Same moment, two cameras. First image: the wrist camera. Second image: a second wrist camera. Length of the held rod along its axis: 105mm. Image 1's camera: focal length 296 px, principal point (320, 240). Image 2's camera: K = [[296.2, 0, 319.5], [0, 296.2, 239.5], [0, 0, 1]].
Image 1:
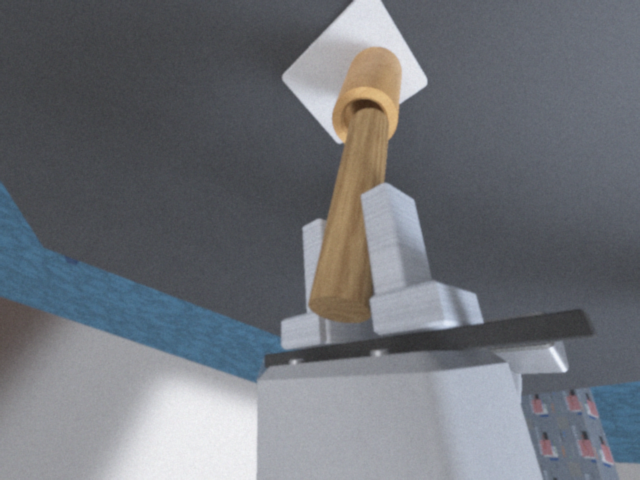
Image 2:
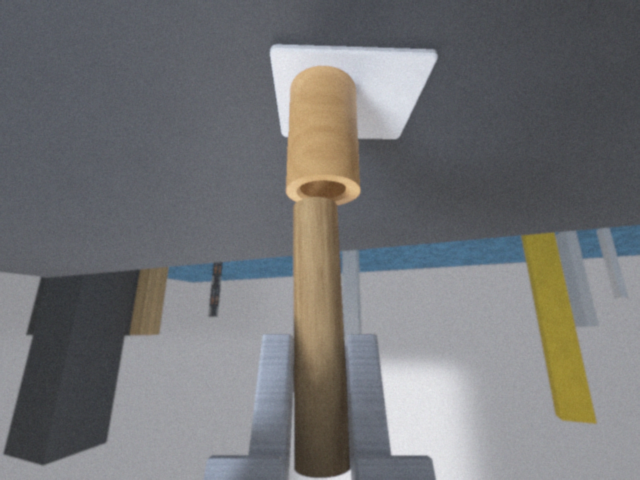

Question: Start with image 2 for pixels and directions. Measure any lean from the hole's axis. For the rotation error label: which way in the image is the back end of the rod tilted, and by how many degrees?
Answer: Right, 2°
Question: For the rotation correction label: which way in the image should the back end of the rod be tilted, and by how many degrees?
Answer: Left, 2°
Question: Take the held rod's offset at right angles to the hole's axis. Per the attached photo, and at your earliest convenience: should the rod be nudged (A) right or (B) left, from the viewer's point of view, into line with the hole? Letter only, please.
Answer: A
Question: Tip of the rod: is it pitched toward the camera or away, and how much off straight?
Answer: Away, 4°
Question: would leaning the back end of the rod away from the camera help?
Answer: yes
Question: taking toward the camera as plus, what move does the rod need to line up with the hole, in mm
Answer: -1.5 mm
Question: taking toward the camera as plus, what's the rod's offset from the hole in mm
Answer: +1.5 mm
